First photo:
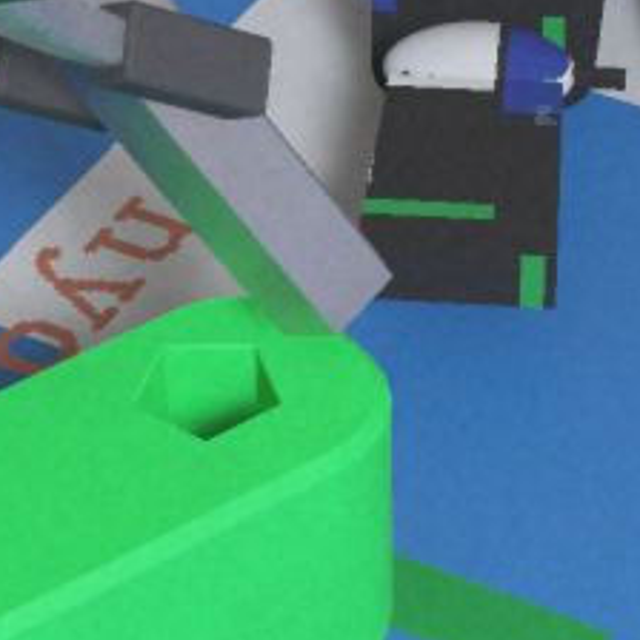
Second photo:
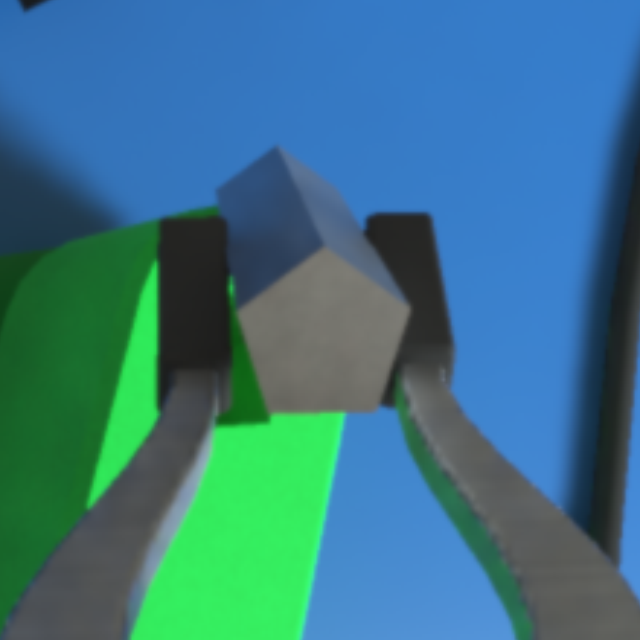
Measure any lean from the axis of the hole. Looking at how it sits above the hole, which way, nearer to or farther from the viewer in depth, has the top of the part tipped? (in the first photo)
Away from the viewer
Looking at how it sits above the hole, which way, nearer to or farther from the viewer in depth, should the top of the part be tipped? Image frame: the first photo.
Toward the viewer
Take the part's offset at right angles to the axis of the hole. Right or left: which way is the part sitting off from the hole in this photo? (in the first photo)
right
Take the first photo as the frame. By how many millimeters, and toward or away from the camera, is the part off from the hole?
9.1 mm away from the camera.
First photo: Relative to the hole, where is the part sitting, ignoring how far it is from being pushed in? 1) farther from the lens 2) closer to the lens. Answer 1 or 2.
1
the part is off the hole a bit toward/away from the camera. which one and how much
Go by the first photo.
away, 9.1 mm
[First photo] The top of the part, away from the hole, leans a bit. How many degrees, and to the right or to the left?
33° to the left
